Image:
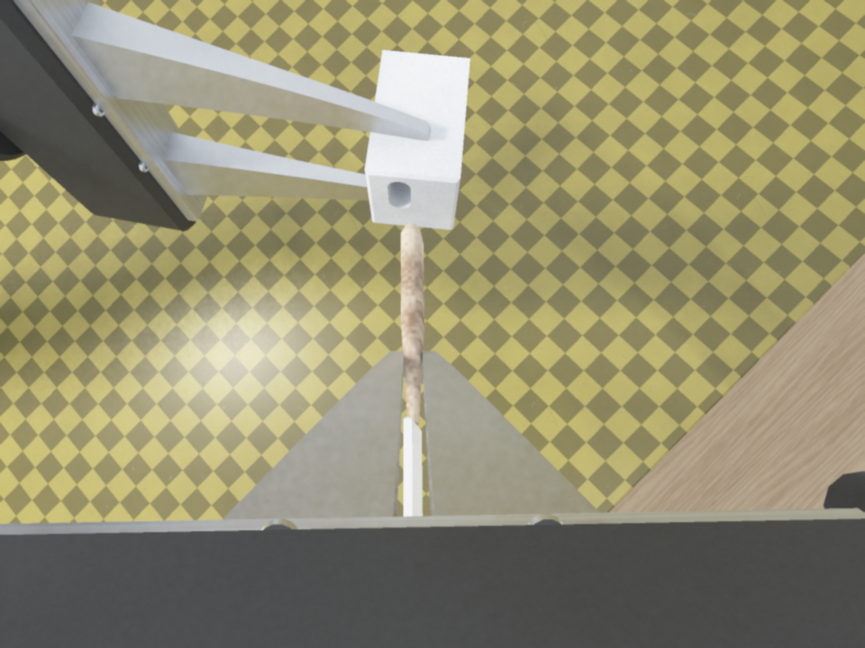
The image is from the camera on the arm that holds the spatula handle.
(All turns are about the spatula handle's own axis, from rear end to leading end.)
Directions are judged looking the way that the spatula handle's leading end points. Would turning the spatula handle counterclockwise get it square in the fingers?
No
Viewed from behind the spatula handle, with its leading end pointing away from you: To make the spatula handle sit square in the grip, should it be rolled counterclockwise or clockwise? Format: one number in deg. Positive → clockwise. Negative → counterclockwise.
6
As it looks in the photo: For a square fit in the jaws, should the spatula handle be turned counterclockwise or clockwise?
Clockwise
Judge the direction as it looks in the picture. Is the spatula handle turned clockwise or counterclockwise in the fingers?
Counterclockwise
